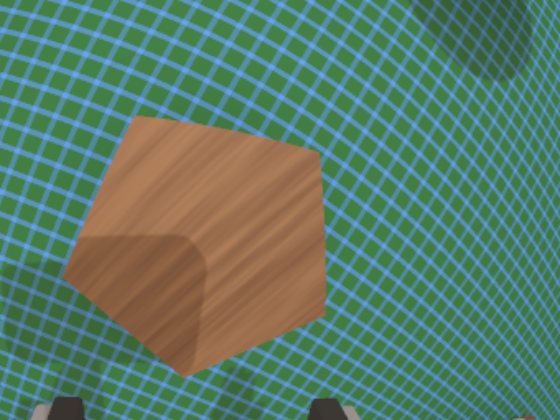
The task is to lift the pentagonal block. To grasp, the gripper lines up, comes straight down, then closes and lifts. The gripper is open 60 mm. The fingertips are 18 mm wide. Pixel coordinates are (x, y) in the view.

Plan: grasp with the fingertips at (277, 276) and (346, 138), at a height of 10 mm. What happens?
A finger hits the pentagonal block on the way in.
